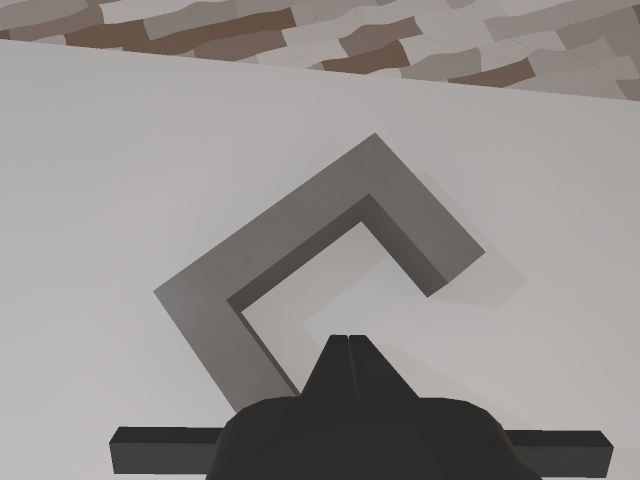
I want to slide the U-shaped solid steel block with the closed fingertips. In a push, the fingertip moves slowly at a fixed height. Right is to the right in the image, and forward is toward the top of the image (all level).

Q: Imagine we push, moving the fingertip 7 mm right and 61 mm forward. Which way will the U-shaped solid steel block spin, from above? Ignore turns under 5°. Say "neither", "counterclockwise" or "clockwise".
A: counterclockwise
